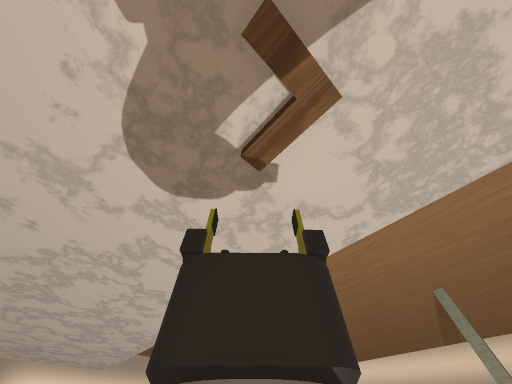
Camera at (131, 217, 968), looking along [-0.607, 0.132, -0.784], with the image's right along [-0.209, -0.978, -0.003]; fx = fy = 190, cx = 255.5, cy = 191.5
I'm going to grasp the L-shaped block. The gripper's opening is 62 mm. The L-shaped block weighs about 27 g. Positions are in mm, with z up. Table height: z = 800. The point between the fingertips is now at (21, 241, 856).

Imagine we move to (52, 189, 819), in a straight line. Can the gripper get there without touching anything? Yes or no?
Yes

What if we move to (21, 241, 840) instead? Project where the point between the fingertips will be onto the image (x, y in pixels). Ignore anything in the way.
(255, 201)

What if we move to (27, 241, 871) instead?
(253, 222)

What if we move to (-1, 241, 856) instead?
(260, 231)

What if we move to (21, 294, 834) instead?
(201, 205)

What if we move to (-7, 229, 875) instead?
(276, 252)

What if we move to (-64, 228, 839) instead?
(281, 253)

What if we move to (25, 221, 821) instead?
(275, 182)

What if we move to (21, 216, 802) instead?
(279, 173)
